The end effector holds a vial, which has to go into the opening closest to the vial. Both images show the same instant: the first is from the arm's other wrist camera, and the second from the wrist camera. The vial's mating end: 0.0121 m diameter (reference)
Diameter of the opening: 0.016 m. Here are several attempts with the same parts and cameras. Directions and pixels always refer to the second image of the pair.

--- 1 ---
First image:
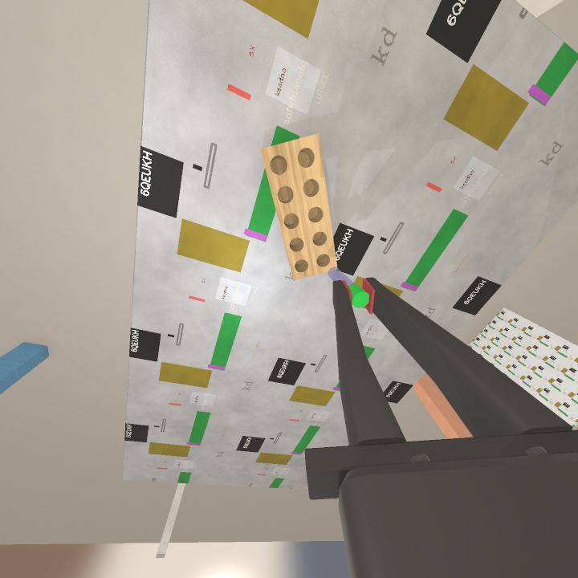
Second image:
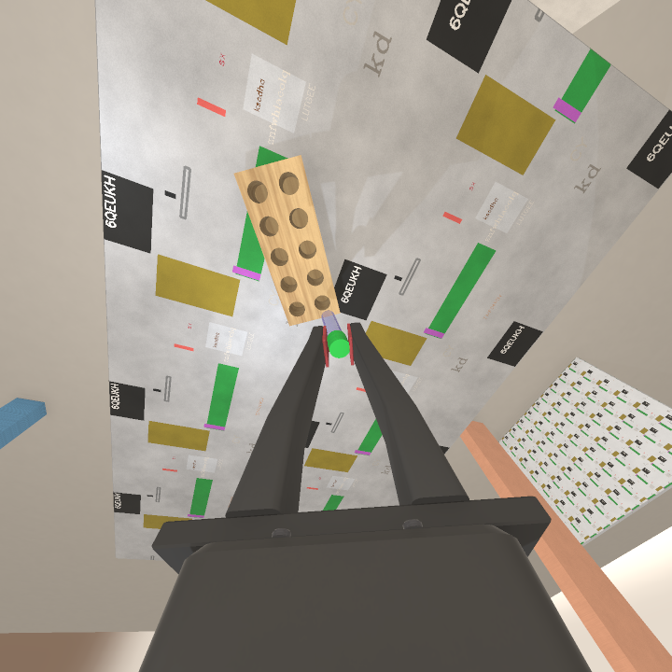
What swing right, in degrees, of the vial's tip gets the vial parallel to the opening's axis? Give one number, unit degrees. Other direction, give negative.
+5
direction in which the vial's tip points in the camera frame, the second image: [-0.16, -0.40, 0.90]

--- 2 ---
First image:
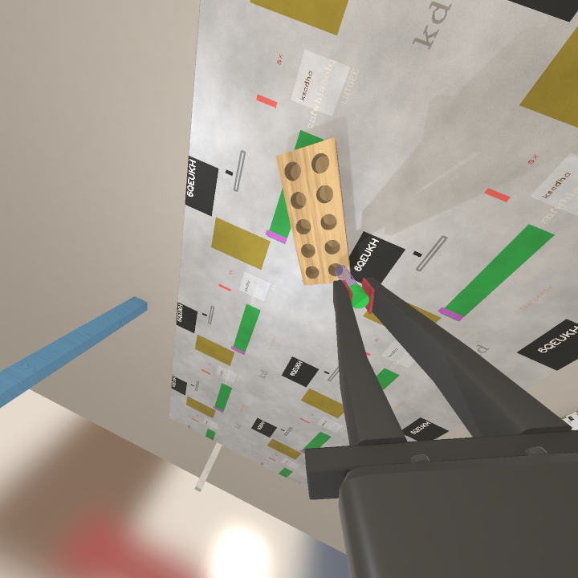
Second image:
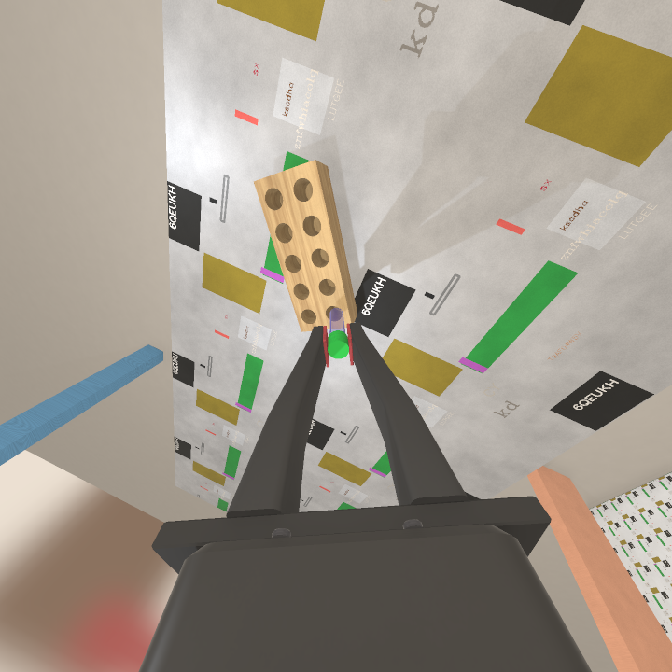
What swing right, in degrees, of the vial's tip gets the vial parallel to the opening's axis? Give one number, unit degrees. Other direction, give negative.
+15
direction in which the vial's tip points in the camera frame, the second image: [-0.02, -0.46, 0.89]
